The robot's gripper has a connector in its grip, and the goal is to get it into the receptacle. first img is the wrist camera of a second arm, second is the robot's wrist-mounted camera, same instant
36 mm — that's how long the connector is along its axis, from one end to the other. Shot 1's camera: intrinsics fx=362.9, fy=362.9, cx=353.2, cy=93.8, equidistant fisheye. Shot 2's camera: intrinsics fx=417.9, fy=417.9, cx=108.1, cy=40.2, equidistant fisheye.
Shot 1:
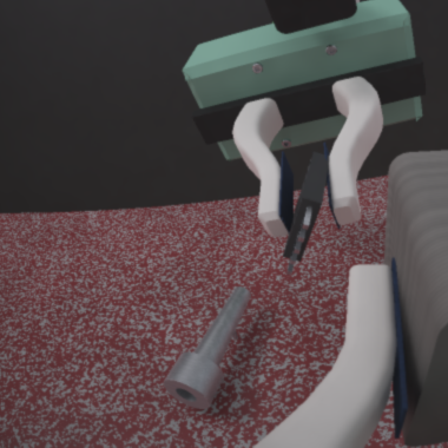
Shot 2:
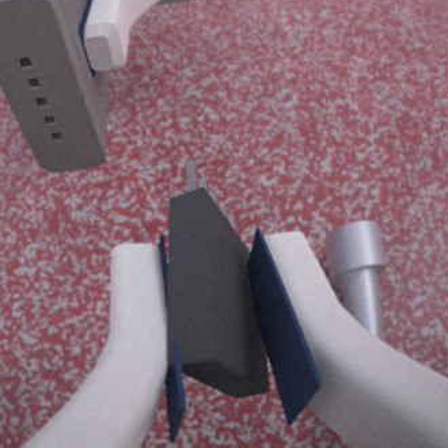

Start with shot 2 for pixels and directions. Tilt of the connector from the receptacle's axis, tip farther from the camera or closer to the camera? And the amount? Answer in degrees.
2 degrees farther

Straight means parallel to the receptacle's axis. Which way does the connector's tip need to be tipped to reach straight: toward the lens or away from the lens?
Toward the lens, by 2°.

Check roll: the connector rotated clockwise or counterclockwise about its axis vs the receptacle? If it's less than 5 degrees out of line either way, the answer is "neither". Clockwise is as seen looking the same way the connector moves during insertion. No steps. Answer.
counterclockwise

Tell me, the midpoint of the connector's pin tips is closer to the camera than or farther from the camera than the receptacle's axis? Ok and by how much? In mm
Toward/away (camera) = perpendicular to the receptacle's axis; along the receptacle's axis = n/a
9 mm farther

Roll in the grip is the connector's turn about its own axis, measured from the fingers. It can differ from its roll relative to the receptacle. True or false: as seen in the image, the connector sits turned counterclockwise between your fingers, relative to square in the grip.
True

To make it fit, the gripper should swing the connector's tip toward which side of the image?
Left
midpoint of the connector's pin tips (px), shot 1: [296, 251]
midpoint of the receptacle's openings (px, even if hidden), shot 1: [425, 245]
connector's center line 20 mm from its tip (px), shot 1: [305, 209]
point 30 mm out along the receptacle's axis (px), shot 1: [402, 180]
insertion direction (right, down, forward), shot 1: [0.06, 0.29, -0.96]
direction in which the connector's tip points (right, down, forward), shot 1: [-0.02, 0.33, -0.94]
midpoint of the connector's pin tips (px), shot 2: [213, 195]
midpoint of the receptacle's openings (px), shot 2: [41, 102]
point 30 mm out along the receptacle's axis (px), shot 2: [16, 223]
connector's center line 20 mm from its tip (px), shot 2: [221, 287]
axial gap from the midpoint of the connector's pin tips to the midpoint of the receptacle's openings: 18 mm
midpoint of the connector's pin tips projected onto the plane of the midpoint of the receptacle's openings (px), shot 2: [199, 131]
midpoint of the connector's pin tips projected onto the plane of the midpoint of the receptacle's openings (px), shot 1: [292, 297]
